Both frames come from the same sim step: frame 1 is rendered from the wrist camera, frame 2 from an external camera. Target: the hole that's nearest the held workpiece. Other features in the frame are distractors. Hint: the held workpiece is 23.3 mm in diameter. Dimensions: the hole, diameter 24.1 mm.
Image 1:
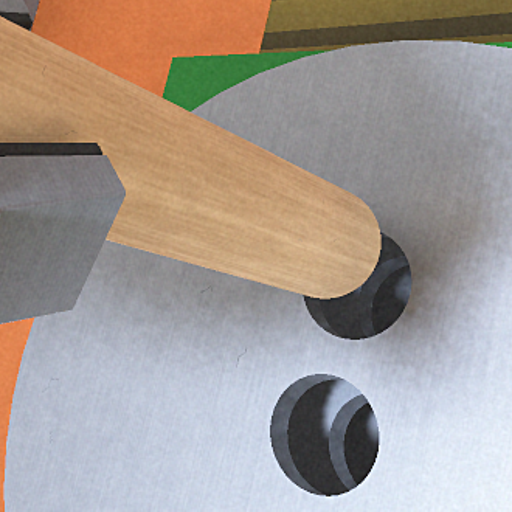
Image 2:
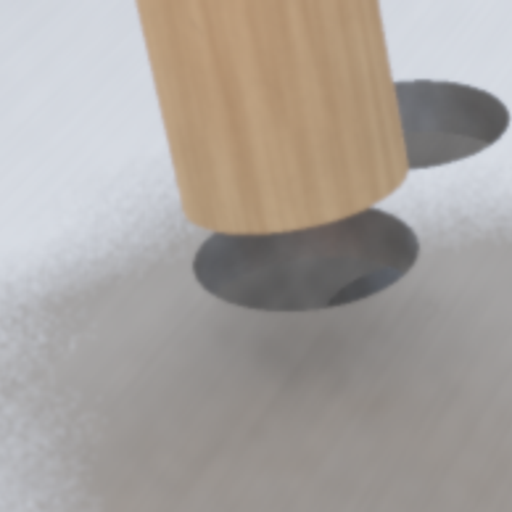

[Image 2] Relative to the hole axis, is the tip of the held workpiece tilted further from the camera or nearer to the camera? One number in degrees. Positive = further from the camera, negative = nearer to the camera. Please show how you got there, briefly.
If it were straight, the held workpiece would be seen about 64° from end-on
It's seen about 70° from end-on
Its back end leans 70 - 64 = 6° further from the camera, so its tip points nearer to the camera
=> -6

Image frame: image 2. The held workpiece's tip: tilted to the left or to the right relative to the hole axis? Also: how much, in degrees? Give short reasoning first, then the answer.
Tip at x=295, y=188
10 mm back along its center line: x=276, y=93
If it were straight, that would be at x=284, y=96
The difference has a component of 7.8 px to the left
At about 10.11 px/mm, that's 7.8 / 10.11 = 0.8 mm
Its back end leans asin(0.8 / 10) = 5° that way, so its tip points to the right
=> 5° right

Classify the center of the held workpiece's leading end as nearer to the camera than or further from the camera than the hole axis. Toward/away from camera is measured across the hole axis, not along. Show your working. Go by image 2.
Image 2: tip at x=295, y=188, hole at x=306, y=254
Image 1: tip at x=323, y=242, hole at x=354, y=282
Let g be the gap along the axis, d the offset away from image 2's camera, and s the offset to the right in image 2
s ≈ -0.3 mm
In image 2 it looks 6.7 mm out along the axis: 0.88 g + 0.47 d = 6.7
In image 1 it looks 8.5 mm out along the axis: 0.5 g - 0.54 d + 0.68 s = 8.5
Solving: g = 10.9 mm, d = -6.1 mm
=> Nearer
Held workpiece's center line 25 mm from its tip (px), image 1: x=268, y=220
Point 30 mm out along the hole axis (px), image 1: x=276, y=247
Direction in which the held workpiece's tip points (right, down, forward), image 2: [0.15, 0.85, 0.50]
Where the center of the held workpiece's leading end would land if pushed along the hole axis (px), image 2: x=306, y=282
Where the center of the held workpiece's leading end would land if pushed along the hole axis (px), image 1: x=349, y=255
